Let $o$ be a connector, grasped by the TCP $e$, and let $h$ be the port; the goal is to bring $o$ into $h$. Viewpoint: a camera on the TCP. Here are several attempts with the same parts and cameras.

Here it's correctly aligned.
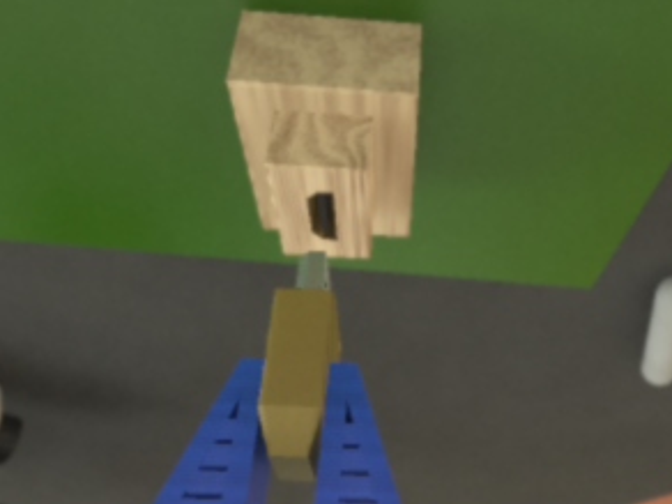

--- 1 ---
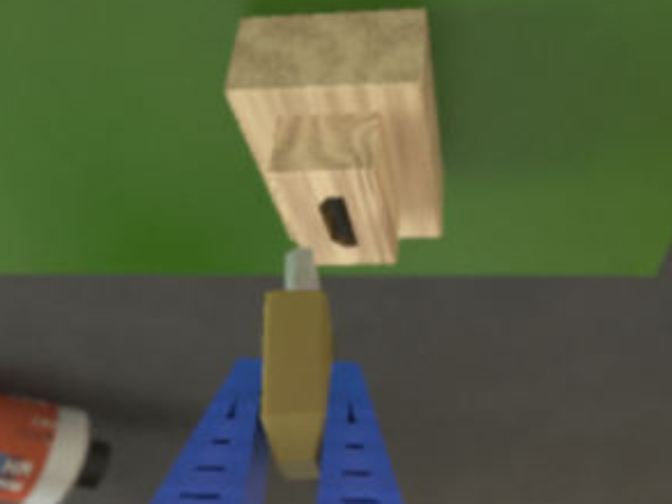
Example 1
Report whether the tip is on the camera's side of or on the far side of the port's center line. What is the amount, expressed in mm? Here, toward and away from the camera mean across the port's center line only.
Far side, 4 mm

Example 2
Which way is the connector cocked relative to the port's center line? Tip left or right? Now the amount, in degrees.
Left, 6°

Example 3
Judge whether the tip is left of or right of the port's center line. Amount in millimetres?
Left, 5 mm
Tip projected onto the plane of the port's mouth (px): (307, 231)
